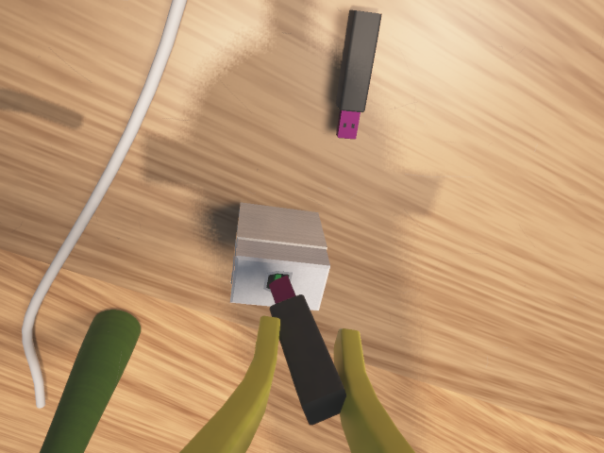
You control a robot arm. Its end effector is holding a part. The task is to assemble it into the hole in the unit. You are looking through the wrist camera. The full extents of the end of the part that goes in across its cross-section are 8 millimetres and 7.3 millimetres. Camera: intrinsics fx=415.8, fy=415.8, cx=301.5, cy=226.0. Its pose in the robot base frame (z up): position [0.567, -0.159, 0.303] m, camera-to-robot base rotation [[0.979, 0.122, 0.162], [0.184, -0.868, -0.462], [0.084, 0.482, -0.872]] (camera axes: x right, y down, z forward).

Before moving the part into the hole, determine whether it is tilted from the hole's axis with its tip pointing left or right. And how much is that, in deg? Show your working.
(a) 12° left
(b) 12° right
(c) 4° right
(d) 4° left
Tip at (280, 286)
30 mm back along its center line: (305, 352)
If it were straight, that would be at (284, 349)
The difference has a component of 21.2 px right
At about 3.44 px/mm, that's 21.2 / 3.44 = 6.2 mm
Its tail end leans asin(6.2 / 30) = 12° that way, so its tip points left
Answer: a

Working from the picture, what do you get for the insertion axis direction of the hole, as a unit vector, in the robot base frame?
[0.00, 0.00, -1.00]

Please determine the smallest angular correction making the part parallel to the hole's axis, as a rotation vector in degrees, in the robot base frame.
[-2, -13, 0]

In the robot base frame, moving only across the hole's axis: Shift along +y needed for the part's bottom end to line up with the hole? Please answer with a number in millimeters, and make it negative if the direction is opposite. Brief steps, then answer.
Move right ≈ -1.0 mm, along [0.98, 0.21, 0.00]
Move to the far side ≈ 9.7 mm, along [0.21, -0.98, 0.00]
y: -1.0 × 0.21 + 9.7 × -0.98 = -9.7 mm
Answer: -9.7

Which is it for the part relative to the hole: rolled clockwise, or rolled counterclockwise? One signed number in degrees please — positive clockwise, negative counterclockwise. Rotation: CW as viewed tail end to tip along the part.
-25

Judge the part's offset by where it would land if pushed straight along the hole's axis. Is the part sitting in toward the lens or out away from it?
in

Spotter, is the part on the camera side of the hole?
Yes

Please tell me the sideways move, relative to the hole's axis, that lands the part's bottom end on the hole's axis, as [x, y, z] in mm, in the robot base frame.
[1.1, -9.7, 0.0]

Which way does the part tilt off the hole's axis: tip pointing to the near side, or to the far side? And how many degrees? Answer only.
5° to the near side

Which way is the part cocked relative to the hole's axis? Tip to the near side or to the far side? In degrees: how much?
5° to the near side
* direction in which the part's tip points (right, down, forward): [-0.29, -0.53, 0.80]
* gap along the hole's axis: 15.5 mm
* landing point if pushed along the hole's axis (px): (278, 261)
